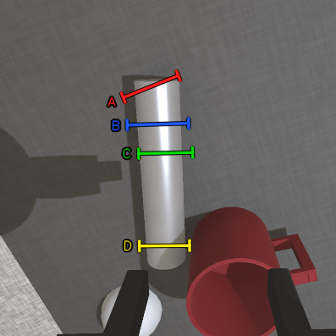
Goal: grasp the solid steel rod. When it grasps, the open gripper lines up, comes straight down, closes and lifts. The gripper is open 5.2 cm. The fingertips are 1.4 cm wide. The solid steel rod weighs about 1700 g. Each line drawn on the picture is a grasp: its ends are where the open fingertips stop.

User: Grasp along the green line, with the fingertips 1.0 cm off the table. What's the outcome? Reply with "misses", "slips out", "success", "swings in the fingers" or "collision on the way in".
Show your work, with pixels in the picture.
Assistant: Open fingertips: (138, 153) and (192, 152)
Way in: clear.
The fingers overlap it by 2.9 cm from their tips.
Width at the pads: 3.9 cm
Once gripped, the pads press on it head-on.
Weight: about 1700 g
Center of mass: (162, 176), 2.0 cm horizontally from the middle of where it's gripped
That's more twist than the pads can resist.
Answer: swings in the fingers
